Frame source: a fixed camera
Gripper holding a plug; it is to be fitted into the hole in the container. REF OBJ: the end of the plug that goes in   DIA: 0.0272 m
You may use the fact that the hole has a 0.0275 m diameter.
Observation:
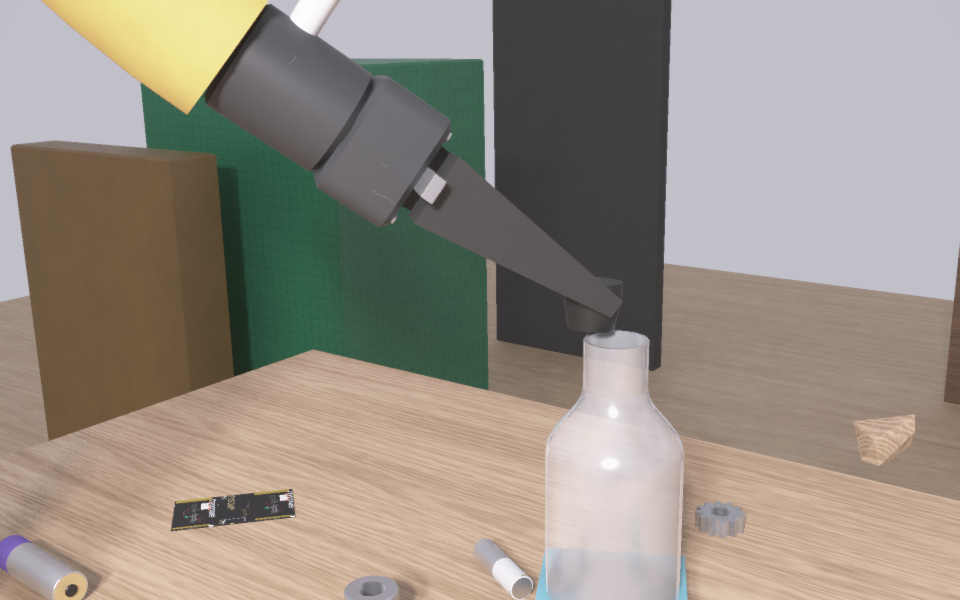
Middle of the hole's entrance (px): (616, 339)
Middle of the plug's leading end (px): (590, 328)
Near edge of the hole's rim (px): (616, 348)
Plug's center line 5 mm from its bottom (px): (591, 318)
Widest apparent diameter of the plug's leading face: 46 px
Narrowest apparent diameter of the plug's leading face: 9 px
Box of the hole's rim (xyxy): [587, 331, 645, 348]
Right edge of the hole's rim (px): (645, 340)
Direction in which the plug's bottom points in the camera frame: [-0.04, 0.99, 0.16]
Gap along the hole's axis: 3.0 mm
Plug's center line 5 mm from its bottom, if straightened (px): (590, 318)
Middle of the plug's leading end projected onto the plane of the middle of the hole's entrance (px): (590, 334)
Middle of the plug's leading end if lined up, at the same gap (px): (616, 333)
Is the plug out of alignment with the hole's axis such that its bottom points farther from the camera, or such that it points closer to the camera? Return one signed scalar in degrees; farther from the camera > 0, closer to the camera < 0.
-5
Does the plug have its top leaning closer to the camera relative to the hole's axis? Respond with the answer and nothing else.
No
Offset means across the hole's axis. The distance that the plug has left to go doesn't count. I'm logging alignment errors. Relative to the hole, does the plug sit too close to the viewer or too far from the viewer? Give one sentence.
It sits too far from the viewer.
